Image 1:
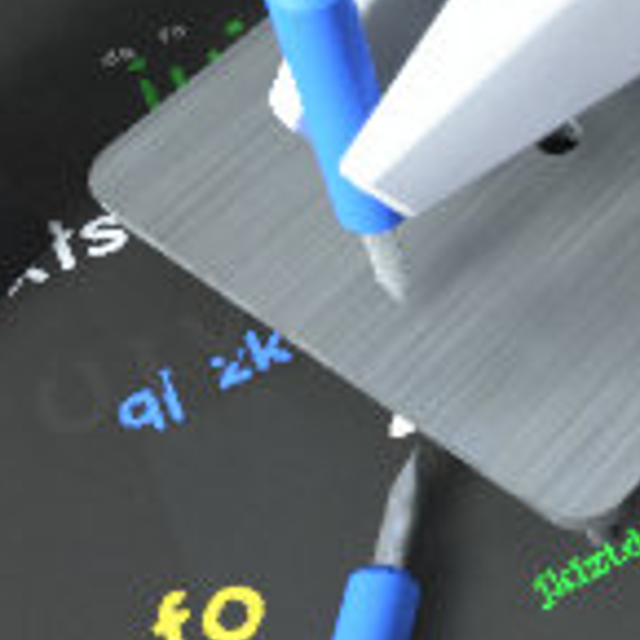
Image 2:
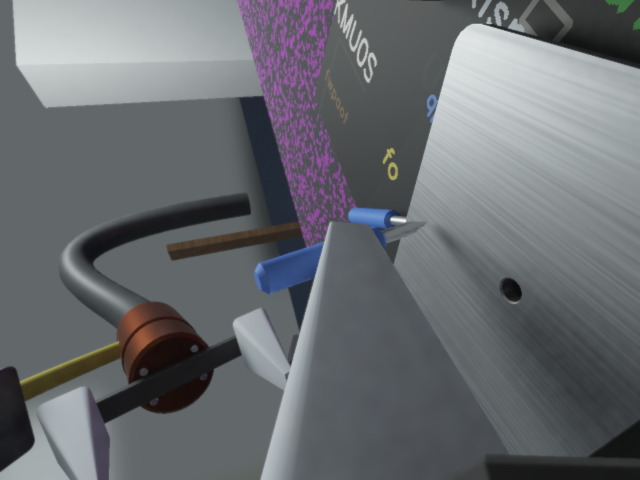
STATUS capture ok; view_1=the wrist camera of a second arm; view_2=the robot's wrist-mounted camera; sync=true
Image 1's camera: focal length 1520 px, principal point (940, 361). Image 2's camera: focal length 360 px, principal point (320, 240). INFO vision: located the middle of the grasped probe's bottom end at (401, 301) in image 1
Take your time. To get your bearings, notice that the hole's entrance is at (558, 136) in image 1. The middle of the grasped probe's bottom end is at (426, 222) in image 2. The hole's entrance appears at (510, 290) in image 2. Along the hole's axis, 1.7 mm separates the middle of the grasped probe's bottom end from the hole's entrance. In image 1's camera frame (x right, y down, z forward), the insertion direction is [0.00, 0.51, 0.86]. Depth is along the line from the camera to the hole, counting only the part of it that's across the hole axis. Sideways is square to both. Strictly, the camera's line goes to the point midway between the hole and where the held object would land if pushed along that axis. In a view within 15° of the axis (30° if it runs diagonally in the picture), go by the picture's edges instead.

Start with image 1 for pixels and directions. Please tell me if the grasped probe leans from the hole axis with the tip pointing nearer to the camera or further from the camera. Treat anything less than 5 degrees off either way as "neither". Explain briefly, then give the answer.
If it were straight, the grasped probe would be seen about 37° from end-on
It's seen about 38° from end-on
Its back end leans 38 - 37 = 1° further from the camera, so its tip points nearer to the camera
Answer: neither

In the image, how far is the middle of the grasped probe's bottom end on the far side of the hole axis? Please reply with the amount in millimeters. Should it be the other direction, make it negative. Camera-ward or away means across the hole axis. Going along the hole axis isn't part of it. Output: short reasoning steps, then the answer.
Image 1: tip at (401, 301), hole at (558, 136)
Image 2: tip at (426, 222), hole at (510, 290)
Let g be the gap along the axis, d the offset away from image 1's camera, and s the offset to the right in image 1
s ≈ -32.6 mm
In image 1 it looks -17.4 mm out along the axis: 0.66 g + 0.75 d + 0.07 s = -17.4
In image 2 it looks 16.9 mm out along the axis: 0.72 g - 0.69 d - 0.03 s = 16.9
Solving: g = 1.5 mm, d = -21.5 mm
Answer: -21.5

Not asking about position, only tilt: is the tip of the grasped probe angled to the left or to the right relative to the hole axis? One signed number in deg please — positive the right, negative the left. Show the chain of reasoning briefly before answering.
Tip at (401, 301)
50 mm back along its center line: (331, 66)
If it were straight, that would be at (282, 86)
The difference has a component of 52.1 px to the right
At about 8.24 px/mm, that's 52.1 / 8.24 = 6.3 mm
Its back end leans asin(6.3 / 50) = 7° that way, so its tip points to the left
Answer: -7
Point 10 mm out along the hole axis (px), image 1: (544, 97)
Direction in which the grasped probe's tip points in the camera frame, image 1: [-0.11, 0.57, 0.82]
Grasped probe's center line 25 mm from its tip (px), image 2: (370, 241)
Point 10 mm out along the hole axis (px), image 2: (483, 298)
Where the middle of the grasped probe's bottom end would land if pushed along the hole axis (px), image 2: (430, 221)
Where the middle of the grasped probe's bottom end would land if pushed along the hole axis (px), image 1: (405, 307)

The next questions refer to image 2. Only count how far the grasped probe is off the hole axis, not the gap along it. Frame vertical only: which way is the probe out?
Toward the top

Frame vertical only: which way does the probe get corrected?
Toward the bottom

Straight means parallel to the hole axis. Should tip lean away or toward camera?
toward

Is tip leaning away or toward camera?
away

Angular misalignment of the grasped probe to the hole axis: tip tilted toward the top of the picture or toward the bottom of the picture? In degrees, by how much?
7 degrees up

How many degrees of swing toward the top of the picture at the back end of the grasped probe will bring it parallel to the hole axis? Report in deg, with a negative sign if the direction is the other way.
7
